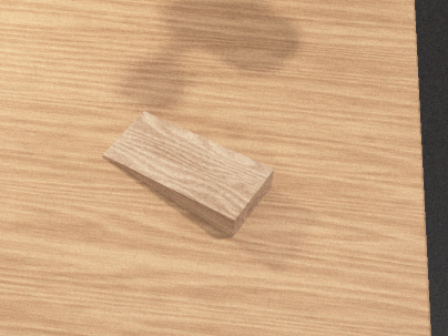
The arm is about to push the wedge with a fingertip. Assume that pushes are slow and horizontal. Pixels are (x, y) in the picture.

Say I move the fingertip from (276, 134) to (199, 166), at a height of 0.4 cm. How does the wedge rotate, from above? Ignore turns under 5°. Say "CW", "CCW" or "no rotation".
CCW
